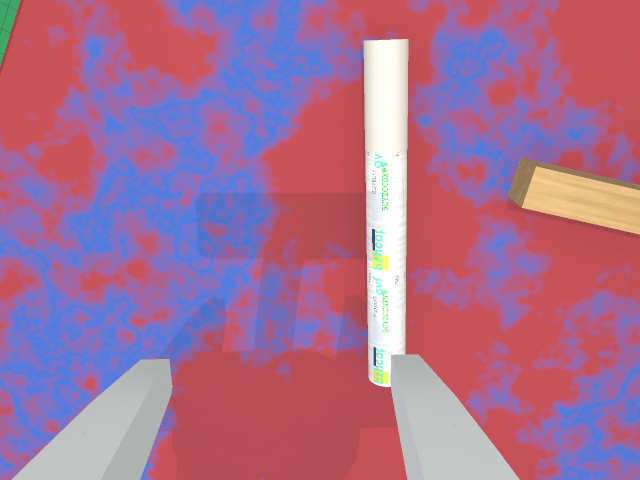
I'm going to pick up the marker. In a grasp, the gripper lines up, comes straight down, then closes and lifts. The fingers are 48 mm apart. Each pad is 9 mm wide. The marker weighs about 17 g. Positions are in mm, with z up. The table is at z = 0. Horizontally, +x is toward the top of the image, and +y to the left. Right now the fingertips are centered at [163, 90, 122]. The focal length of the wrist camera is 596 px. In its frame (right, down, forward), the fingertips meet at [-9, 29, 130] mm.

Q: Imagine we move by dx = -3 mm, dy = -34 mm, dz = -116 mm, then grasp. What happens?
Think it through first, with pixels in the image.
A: Open fingertips: [322, 225] and [441, 223]
Their height above the table: 7 mm
Way in: clear.
The fingers overlap it by 10 mm from their tips.
Width at the pads: 15 mm
Once gripped, the pads press on it head-on.
Weight: about 17 g
Center of mass: [386, 223], 1 mm horizontally from the middle of where it's gripped
The pads can hold that.
Answer: It's held firmly, and lifts cleanly.
